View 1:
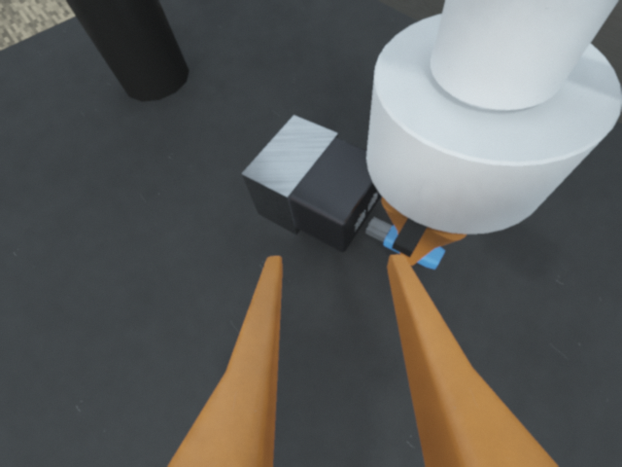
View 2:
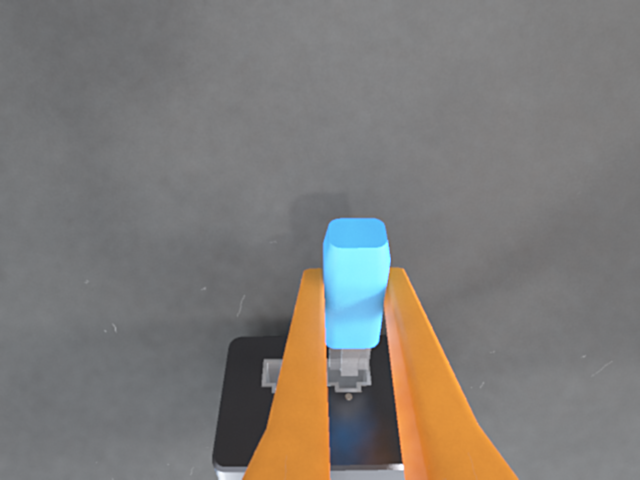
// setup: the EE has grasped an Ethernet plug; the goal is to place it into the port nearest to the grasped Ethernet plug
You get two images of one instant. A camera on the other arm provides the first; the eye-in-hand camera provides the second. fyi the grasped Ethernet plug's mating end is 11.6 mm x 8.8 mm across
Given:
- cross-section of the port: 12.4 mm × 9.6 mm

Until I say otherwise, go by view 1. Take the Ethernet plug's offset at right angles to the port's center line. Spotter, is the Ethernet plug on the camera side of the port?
Yes
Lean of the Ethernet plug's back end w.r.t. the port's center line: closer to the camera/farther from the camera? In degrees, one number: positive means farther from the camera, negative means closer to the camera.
0.2
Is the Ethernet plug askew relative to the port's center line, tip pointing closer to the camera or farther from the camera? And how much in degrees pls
0.2 deg closer
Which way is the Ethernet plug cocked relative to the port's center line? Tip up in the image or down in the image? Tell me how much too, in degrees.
0.0 deg
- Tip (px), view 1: (369, 225)
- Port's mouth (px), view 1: (360, 220)
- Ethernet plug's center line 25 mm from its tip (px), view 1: (401, 240)
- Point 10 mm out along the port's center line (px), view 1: (372, 226)
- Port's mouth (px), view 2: (347, 371)
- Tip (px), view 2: (348, 360)
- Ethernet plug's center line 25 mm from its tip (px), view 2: (351, 309)
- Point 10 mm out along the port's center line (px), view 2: (348, 354)
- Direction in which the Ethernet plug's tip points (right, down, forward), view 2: [0.00, 0.74, 0.68]
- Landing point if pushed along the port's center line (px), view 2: (347, 374)
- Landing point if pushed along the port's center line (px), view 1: (360, 220)
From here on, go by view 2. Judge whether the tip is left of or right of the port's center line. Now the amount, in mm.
0 mm
